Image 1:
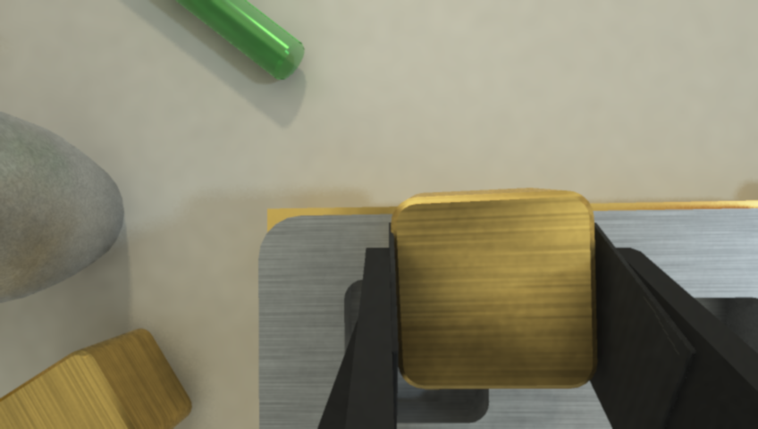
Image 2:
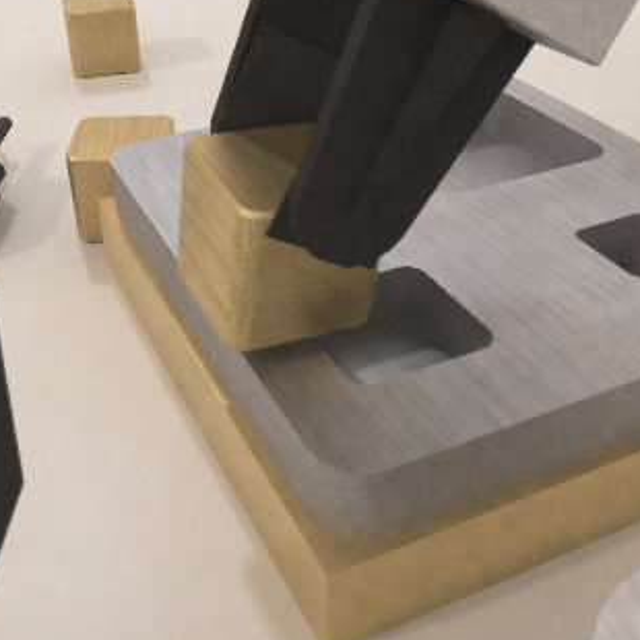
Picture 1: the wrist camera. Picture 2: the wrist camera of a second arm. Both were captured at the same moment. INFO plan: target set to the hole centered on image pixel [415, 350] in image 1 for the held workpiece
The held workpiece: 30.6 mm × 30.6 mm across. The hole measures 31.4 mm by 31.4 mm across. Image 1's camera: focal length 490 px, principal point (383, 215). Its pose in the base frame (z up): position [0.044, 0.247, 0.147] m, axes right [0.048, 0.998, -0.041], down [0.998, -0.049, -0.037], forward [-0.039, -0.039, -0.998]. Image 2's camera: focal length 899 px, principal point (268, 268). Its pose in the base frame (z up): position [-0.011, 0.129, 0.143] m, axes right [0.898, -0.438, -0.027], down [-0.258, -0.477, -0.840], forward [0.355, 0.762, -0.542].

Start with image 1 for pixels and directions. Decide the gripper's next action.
Swing the held workpiece's rear end 4° right and 6° toward the top of the picture, pivoting on its leading end. Shift the held workpiece 13.1 mm left and 19.6 mm toward the bottom of the picture. Then guide it straight in.
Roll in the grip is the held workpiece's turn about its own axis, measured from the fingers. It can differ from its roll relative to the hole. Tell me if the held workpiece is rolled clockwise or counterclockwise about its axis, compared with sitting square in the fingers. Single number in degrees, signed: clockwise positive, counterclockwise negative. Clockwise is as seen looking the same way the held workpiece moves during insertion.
-3
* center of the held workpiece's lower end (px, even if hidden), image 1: (478, 262)
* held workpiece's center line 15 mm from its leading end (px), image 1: (484, 275)
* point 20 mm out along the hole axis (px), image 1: (418, 377)
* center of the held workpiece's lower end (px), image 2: (270, 295)
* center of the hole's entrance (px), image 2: (388, 320)
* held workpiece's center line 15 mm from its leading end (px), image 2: (278, 231)
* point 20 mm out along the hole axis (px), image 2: (393, 232)
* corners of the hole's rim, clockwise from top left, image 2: (282, 299), (414, 262), (503, 342), (357, 390)
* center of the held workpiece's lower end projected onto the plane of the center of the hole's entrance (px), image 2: (270, 309)
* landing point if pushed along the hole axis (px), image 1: (475, 261)
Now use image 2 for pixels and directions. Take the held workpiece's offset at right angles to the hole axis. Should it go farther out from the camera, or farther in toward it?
Farther in toward the camera, 2.9 mm.
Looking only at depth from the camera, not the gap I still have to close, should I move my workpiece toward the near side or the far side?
Toward the near side.
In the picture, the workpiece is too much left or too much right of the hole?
Too much left
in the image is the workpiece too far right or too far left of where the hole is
too far left
